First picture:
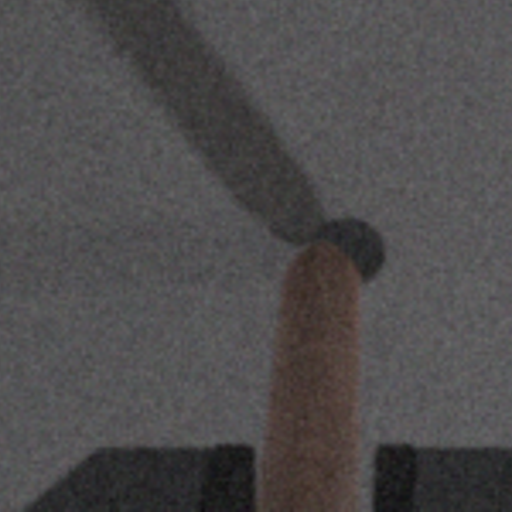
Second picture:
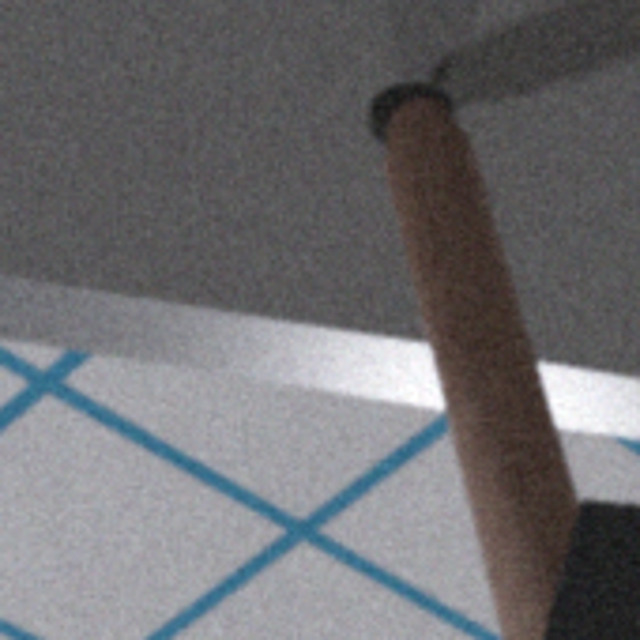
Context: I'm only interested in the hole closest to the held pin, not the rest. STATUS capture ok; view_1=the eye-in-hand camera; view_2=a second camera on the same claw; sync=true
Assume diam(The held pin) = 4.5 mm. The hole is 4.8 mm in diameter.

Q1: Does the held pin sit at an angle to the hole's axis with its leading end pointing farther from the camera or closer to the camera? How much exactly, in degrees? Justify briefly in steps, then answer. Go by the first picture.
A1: If it were straight, the held pin would be seen about 34° from end-on
It's seen about 20° from end-on
Its rear end leans 34 - 20 = 14° closer to the camera, so its leading end points farther from the camera
Answer: farther, 14°
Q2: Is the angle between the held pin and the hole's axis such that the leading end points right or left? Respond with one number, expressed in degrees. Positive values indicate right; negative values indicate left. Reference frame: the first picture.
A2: -1
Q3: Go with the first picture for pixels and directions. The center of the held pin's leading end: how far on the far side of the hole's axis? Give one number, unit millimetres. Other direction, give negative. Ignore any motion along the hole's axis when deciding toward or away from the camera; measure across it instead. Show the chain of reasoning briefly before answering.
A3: The first picture: leading end at (322, 267), hole at (346, 252)
The second picture: leading end at (419, 120), hole at (413, 118)
Let g be the gap along the axis, d the offset away from the first picture's camera, and s the offset to the right in the first picture
s ≈ -1.4 mm
In the first picture it looks 0.9 mm out along the axis: 0.55 g + 0.84 d + 0.01 s = 0.9
In the second picture it looks 0.1 mm out along the axis: 0.63 g - 0.16 d + 0.76 s = 0.1
Solving: g = 1.8 mm, d = -0.1 mm
Answer: -0.1
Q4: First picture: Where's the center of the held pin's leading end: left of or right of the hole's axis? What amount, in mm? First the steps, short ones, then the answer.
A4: Leading end at (322, 267), hole at (346, 252)
Gap along the axis ≈ 1.8 mm
Pushed straight in, it lands at (324, 250)
Its miss has a component of 22.4 px left
Scale that way ≈ 16.5 px/mm
Offset = 22.4 / 16.5 = 1.4 mm
Answer: left, 1.4 mm
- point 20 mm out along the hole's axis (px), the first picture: (325, 484)
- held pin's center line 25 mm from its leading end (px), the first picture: (310, 469)
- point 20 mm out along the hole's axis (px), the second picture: (397, 405)
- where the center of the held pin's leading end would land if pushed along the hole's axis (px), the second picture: (420, 98)
